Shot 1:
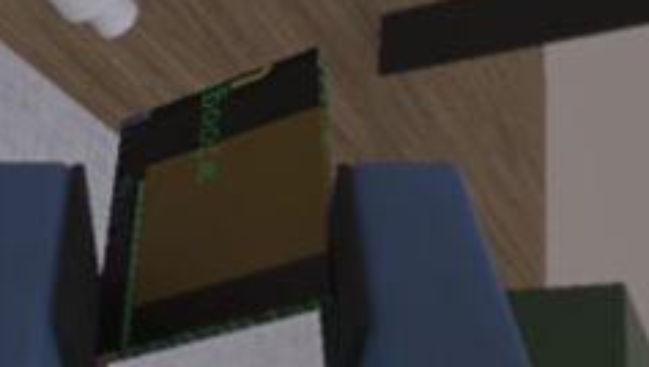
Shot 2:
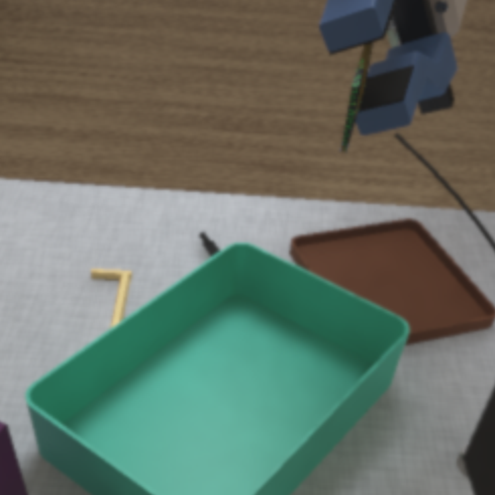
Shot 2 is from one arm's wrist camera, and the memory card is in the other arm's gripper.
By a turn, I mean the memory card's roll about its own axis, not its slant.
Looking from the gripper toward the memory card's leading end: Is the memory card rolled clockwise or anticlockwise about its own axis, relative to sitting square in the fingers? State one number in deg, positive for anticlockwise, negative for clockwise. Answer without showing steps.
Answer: 28

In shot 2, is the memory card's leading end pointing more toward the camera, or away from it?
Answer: toward

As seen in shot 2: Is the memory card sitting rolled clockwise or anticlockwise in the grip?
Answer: clockwise
